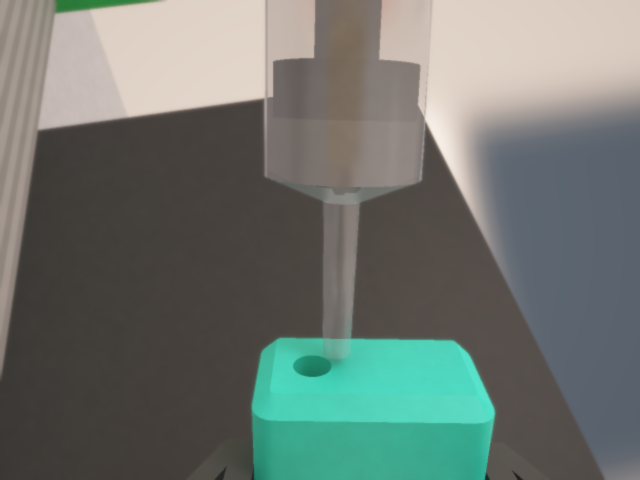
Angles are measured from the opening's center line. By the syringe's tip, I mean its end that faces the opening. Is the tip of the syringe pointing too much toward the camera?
Yes
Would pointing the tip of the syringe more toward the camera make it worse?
Yes
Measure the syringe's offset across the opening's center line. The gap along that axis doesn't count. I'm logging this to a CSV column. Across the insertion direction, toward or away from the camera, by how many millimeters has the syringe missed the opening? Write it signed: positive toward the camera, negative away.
-0.9
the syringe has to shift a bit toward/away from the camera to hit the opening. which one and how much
toward, 0.9 mm
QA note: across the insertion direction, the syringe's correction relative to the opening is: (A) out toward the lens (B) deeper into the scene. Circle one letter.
A
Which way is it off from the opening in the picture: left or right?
Right
